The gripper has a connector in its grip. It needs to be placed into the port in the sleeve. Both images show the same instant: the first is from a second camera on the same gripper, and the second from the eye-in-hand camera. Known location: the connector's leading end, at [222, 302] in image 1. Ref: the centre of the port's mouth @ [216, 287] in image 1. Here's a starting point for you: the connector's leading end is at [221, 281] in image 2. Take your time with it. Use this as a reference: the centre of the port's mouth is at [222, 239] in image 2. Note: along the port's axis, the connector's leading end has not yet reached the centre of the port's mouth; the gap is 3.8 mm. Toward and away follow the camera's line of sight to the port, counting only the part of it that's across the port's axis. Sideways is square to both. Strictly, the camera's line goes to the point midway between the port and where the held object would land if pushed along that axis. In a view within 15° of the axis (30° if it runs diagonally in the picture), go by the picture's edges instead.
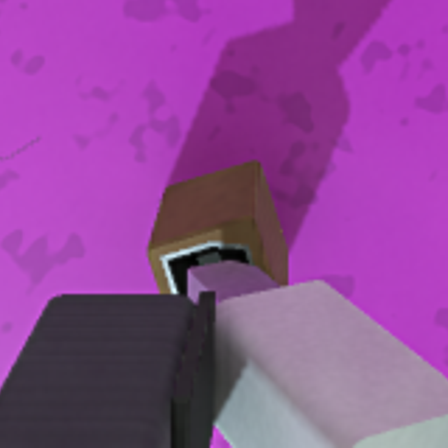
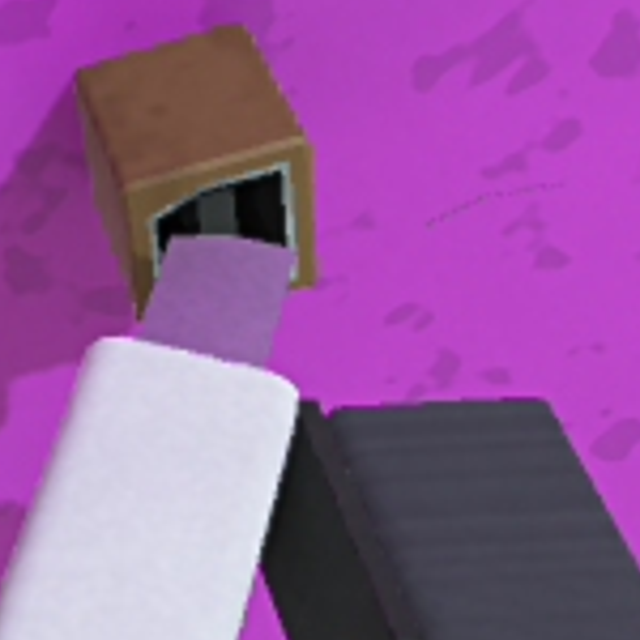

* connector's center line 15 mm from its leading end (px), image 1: [283, 363]
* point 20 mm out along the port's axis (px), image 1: [197, 407]
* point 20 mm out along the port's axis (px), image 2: [316, 448]
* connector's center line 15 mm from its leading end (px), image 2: [168, 449]
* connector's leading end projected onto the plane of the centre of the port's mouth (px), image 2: [205, 246]
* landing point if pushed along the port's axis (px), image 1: [225, 283]
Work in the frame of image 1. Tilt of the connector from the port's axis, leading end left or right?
left
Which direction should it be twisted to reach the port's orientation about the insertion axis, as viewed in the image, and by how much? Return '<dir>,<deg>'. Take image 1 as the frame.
counterclockwise,17
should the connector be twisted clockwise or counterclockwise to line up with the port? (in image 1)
counterclockwise
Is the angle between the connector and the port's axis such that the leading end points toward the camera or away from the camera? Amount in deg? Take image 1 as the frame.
11° away
